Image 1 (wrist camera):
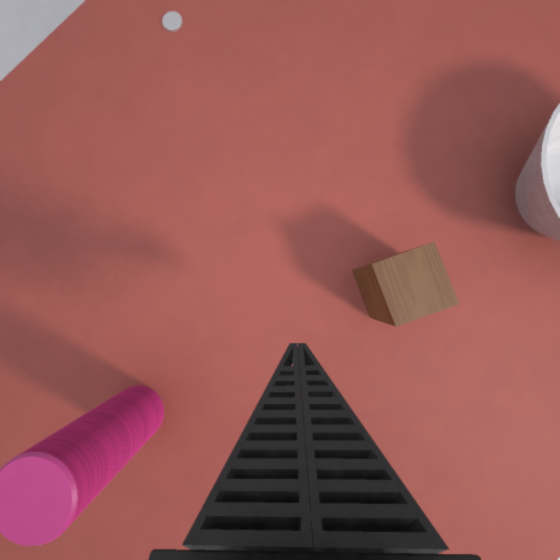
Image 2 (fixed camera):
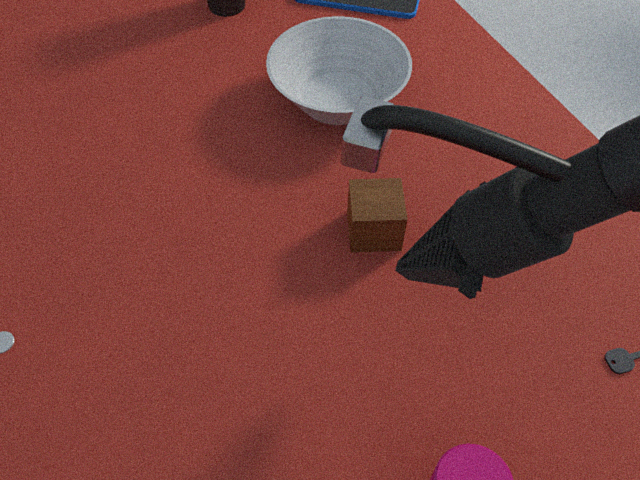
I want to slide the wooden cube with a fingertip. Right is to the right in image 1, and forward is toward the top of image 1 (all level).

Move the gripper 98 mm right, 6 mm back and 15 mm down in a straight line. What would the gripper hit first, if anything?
Nothing
